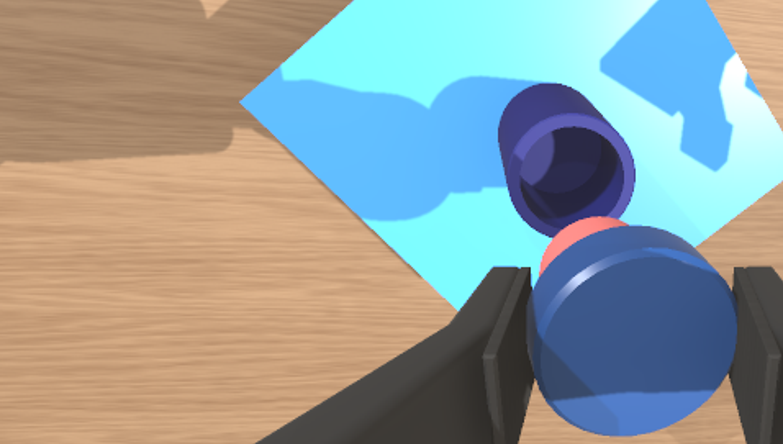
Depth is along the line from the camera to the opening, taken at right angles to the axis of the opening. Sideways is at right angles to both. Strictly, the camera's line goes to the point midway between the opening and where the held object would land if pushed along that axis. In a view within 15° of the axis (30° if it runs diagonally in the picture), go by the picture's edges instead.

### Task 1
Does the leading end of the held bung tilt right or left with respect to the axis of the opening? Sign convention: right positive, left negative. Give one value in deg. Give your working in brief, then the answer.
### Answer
Leading end at (596, 271)
30 mm back along its center line: (639, 347)
If it were straight, that would be at (629, 346)
The difference has a component of 9.1 px right
At about 6.35 px/mm, that's 9.1 / 6.35 = 1.4 mm
Its tail end leans asin(1.4 / 30) = 3° that way, so its leading end points left
Answer: -3

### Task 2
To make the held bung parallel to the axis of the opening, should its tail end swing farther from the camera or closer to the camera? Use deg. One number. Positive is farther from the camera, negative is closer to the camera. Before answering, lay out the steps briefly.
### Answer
Leading end at (596, 271)
30 mm back along its center line: (639, 347)
If it were straight, that would be at (629, 346)
The difference has a component of 5.1 px farther from the camera
At about 5.37 px/mm, that's 5.1 / 5.37 = 0.9 mm
Its tail end leans asin(0.9 / 30) = 2° that way, so its leading end points closer to the camera
Answer: -2

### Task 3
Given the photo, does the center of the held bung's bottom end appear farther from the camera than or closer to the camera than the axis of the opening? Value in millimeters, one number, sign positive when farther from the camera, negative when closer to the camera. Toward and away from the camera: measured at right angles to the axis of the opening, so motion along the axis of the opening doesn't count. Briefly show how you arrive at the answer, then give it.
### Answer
Leading end at (596, 271), opening at (572, 180)
Gap along the axis ≈ 35.8 mm
Pushed straight in, it lands at (570, 213)
Its miss has a component of 28.8 px farther from the camera
Scale that way ≈ 4.08 px/mm
Offset = 28.8 / 4.08 = 7.1 mm
Answer: +7.1

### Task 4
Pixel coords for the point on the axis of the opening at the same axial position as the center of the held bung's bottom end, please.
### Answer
(599, 232)
